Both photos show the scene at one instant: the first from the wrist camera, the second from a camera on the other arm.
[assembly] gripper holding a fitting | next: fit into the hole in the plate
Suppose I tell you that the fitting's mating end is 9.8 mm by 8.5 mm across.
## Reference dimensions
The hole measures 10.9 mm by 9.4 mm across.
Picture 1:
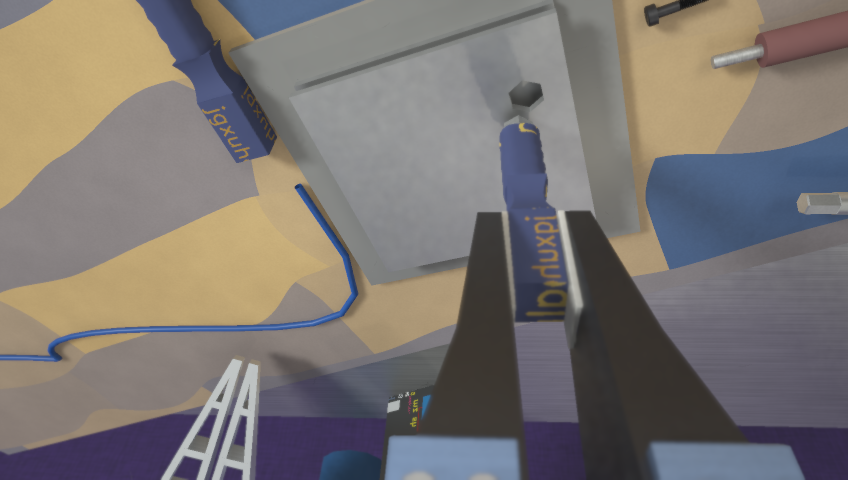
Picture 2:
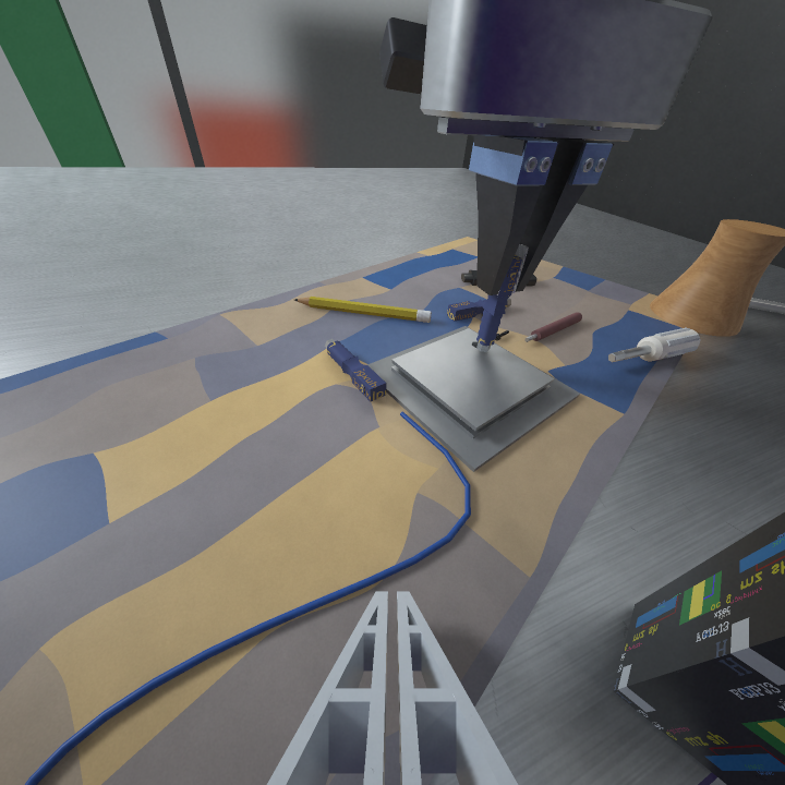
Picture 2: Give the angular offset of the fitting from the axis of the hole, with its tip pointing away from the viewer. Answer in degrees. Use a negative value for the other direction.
0
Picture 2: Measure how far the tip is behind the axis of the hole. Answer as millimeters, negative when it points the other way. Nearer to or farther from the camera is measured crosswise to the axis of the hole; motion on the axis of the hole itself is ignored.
-8.4
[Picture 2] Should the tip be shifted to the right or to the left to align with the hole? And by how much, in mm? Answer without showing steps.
left, 4.4 mm
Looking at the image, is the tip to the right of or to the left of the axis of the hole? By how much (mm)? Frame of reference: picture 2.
right, 4.4 mm
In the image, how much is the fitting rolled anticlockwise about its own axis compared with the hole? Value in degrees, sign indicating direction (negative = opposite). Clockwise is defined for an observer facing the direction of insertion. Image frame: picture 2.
-14
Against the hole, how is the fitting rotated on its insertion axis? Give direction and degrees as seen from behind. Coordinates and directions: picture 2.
Clockwise 14°
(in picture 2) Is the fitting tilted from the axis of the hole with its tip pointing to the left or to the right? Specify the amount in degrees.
0°
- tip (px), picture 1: (517,128)
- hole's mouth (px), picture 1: (526,96)
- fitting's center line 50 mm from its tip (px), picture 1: (532,243)
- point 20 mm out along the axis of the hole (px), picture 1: (532,133)
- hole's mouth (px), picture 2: (478,344)
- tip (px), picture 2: (483,348)
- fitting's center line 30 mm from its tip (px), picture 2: (493,312)
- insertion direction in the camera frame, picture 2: [-0.05, 0.75, 0.66]
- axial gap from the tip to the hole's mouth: 2.6 mm
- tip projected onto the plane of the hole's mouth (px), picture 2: (482,351)
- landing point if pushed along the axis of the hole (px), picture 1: (517,124)
